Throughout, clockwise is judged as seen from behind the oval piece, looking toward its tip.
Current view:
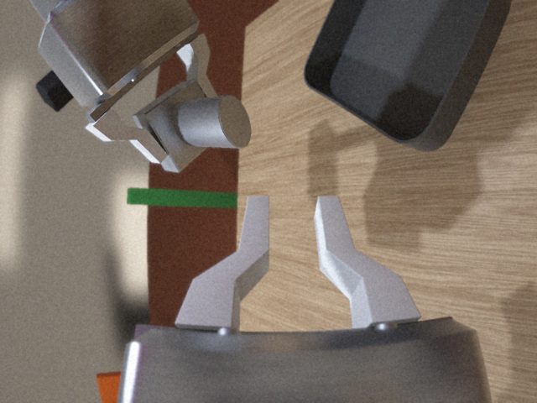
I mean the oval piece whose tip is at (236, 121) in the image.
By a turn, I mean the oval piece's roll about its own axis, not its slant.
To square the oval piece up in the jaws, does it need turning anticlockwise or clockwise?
clockwise
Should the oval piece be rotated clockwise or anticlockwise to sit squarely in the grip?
clockwise
